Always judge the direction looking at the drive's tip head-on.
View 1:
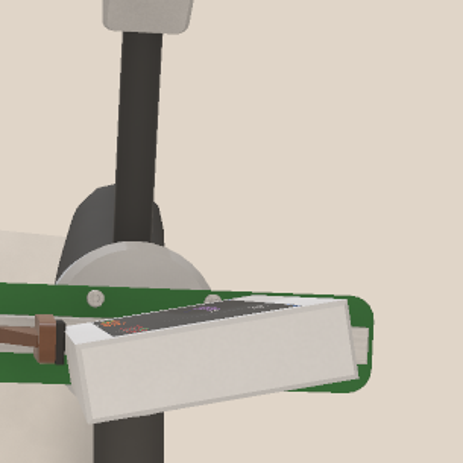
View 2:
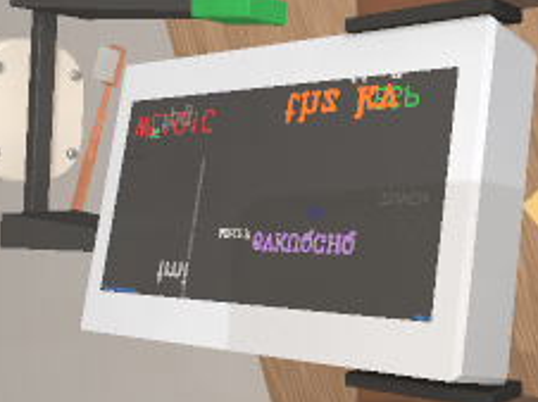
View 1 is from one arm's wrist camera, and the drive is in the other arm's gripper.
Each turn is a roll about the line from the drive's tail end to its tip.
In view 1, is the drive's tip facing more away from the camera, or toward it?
toward

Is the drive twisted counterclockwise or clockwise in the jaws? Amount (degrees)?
counterclockwise, 11°
